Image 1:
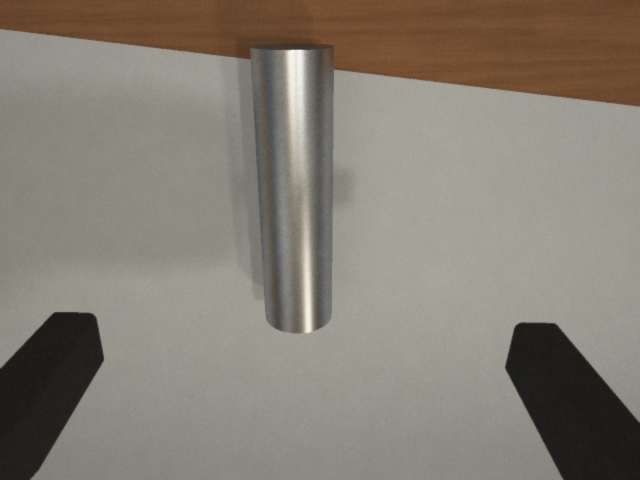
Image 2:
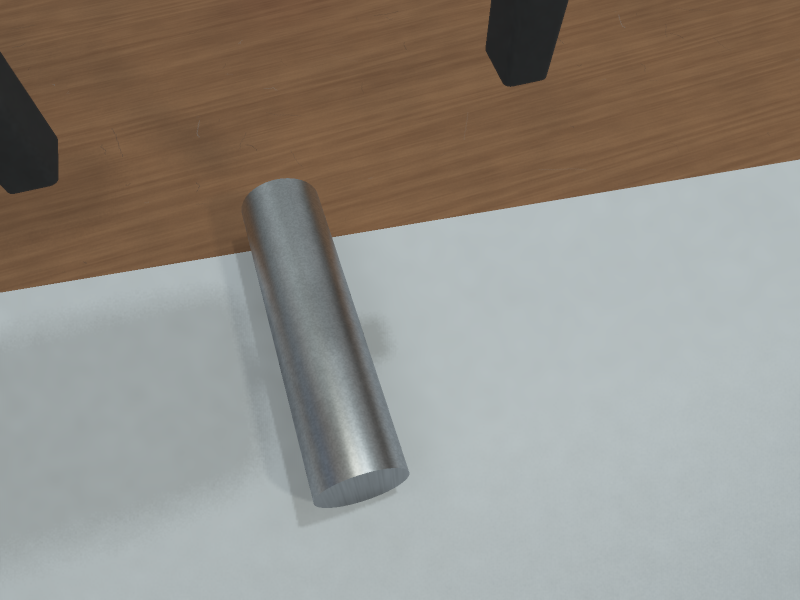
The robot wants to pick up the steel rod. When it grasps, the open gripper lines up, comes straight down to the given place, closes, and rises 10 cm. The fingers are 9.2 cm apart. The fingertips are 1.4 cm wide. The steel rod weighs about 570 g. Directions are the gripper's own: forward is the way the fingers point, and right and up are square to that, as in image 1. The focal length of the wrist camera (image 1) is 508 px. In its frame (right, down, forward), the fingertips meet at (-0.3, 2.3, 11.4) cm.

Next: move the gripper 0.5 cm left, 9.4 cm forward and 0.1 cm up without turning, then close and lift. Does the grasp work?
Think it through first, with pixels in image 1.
Open fingertips: (179, 190) and (414, 196)
Their height above the table: 1.5 cm
Way in: clear.
The fingers overlap it by 1.4 cm from their tips.
Width at the pads: 2.8 cm
Once gripped, the pads press on it about 5° from head-on.
Weight: about 570 g
Center of mass: (295, 195), 0.1 cm horizontally from the middle of where it's gripped
The pads can hold that.
Answer: Yes.

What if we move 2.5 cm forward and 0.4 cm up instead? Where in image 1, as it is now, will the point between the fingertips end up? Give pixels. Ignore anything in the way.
(308, 273)

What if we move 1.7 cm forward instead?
(307, 300)

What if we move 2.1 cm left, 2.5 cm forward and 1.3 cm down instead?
(231, 324)

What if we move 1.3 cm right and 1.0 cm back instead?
(368, 373)

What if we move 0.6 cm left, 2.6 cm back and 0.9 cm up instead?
(269, 391)

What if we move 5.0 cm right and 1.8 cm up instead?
(546, 279)

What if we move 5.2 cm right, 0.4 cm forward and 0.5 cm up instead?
(533, 319)

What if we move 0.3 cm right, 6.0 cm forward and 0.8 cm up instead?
(319, 209)
